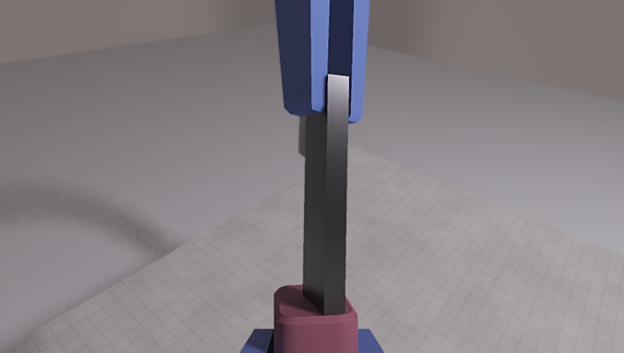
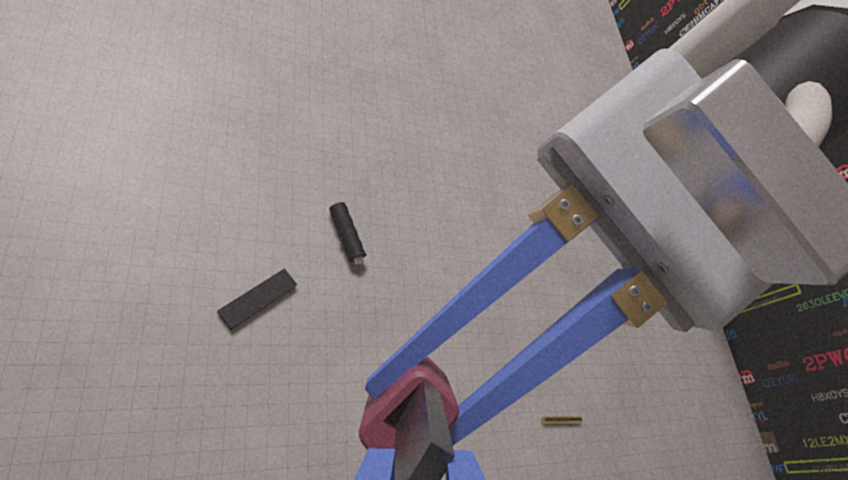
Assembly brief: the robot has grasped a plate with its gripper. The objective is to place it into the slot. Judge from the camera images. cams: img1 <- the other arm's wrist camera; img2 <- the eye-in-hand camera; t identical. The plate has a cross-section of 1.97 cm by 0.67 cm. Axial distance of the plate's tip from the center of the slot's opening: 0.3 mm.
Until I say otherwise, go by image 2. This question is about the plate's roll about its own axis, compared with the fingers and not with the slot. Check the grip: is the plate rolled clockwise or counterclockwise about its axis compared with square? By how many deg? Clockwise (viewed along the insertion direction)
30 degrees clockwise

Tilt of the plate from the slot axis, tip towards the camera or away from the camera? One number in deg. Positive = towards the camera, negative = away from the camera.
-1

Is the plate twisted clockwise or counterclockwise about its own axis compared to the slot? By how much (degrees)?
14 degrees counterclockwise

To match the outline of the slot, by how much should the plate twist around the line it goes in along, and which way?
Clockwise, 14°.

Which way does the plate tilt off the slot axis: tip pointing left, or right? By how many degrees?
1 degree right
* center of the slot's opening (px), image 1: (326, 301)
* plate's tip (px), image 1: (322, 303)
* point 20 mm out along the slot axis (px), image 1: (326, 239)
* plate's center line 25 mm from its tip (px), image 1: (323, 224)
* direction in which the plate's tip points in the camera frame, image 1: [-0.02, 1.00, -0.02]
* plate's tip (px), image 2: (417, 406)
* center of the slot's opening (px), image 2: (408, 408)
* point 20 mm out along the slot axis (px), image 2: (409, 425)
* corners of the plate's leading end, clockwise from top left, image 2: (423, 378), (438, 388), (411, 433), (395, 424)
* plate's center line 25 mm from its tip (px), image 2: (418, 426)
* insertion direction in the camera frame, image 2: [-0.04, 0.05, 1.00]
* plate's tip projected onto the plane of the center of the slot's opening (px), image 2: (417, 406)
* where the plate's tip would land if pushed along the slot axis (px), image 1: (322, 304)

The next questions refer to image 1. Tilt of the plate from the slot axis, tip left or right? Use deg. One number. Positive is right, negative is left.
-1

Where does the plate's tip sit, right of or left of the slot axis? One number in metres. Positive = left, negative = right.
0.0013

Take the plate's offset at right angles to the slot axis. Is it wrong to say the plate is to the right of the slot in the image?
Yes
